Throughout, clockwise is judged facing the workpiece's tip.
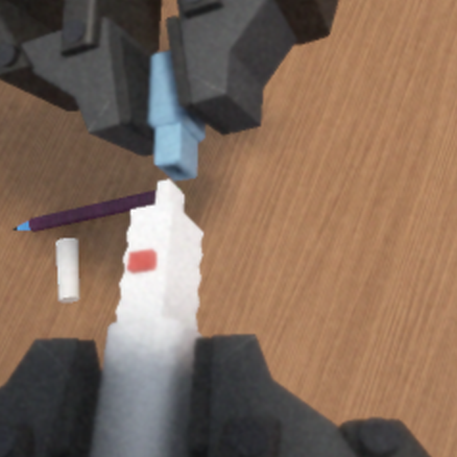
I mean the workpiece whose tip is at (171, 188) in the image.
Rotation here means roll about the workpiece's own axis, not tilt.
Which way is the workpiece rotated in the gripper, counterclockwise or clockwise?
clockwise
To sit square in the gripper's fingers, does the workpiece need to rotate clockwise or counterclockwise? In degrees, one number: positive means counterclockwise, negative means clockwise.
22
